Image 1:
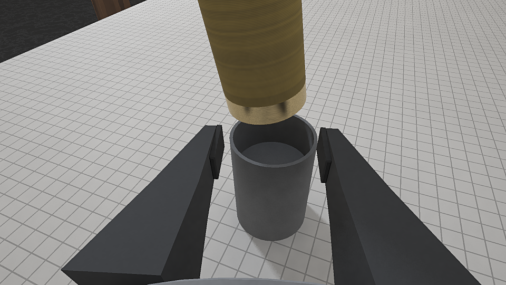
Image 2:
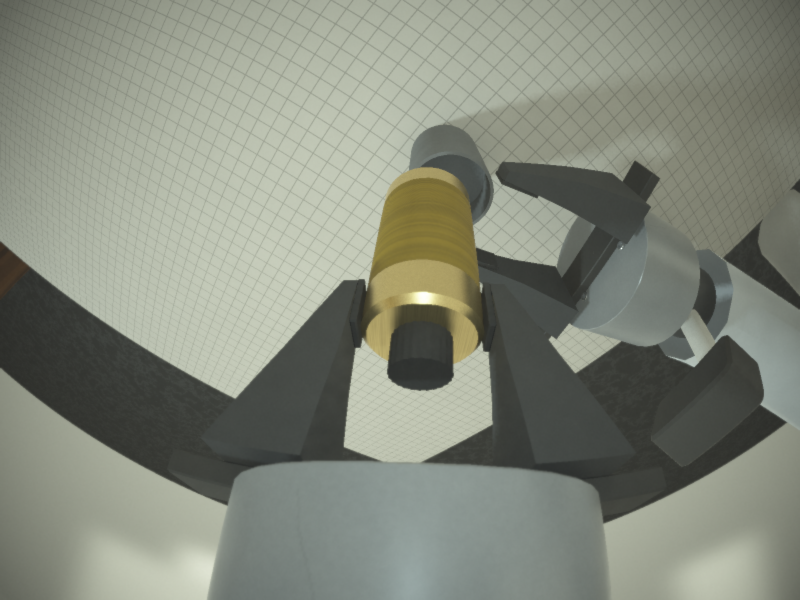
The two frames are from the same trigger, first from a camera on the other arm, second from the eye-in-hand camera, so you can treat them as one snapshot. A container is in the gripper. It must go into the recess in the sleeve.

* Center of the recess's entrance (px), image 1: [273, 135]
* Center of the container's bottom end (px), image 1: [267, 102]
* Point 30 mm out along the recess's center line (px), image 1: [275, 78]
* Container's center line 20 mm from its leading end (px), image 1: [260, 64]
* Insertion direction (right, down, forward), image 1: [0.02, 0.75, 0.66]
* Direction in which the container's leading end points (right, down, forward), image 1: [0.16, 0.73, 0.67]
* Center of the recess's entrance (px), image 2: [450, 193]
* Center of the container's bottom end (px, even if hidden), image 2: [427, 202]
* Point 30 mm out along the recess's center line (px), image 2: [454, 221]
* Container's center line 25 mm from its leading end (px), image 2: [426, 236]
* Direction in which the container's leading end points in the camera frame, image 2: [0.07, -0.74, 0.67]
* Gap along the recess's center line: 11.6 mm
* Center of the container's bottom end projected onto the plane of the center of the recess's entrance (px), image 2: [427, 192]
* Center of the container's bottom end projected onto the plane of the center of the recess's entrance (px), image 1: [266, 122]
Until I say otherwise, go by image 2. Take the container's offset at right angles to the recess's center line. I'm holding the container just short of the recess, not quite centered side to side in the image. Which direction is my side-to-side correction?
Rightward.
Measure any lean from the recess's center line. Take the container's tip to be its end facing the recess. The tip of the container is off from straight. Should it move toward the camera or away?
away
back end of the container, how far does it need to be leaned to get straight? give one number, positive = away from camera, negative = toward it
-8°
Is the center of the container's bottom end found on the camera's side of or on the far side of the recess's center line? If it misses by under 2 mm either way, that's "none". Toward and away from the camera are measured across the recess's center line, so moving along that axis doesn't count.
none
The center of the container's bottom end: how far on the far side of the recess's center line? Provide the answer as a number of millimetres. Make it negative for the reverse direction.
-1.4
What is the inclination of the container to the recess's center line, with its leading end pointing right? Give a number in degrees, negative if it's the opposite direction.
2
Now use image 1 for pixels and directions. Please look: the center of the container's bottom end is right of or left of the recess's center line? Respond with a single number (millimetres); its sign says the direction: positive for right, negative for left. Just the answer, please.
-3.2
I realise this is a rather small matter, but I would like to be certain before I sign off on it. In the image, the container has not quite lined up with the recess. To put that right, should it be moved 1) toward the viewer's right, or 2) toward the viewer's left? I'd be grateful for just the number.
1
